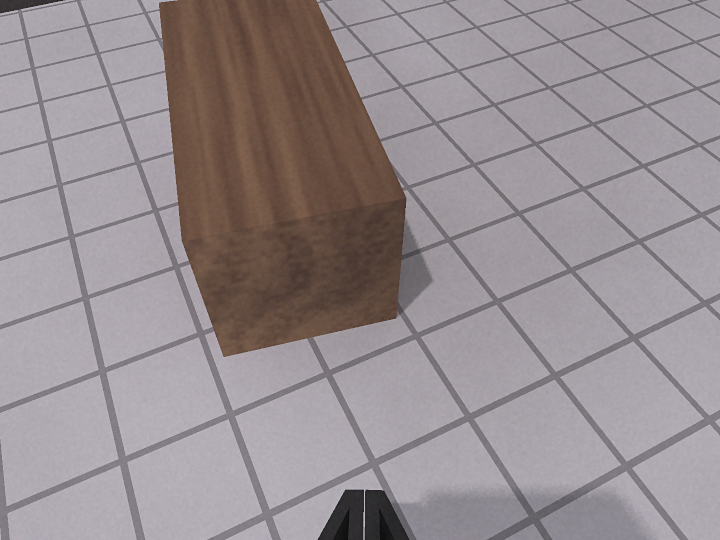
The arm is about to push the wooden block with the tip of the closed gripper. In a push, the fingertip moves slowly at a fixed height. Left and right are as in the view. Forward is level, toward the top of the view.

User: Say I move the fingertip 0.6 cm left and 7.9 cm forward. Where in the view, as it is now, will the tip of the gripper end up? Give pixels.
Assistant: [340, 180]

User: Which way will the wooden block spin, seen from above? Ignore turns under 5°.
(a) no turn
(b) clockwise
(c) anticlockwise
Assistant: c

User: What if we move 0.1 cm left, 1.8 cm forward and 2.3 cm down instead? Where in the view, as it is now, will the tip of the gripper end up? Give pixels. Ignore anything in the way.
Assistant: [358, 453]

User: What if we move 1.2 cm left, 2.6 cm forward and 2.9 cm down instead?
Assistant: [311, 427]

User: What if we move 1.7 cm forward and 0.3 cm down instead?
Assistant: [361, 417]

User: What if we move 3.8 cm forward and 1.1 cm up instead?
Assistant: [363, 281]
